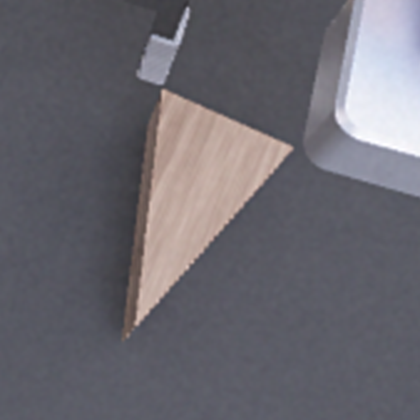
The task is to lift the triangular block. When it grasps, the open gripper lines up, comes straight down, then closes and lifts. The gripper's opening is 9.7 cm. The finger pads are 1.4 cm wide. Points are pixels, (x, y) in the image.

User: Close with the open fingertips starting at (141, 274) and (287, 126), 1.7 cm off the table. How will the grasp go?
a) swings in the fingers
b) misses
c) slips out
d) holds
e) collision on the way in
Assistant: e
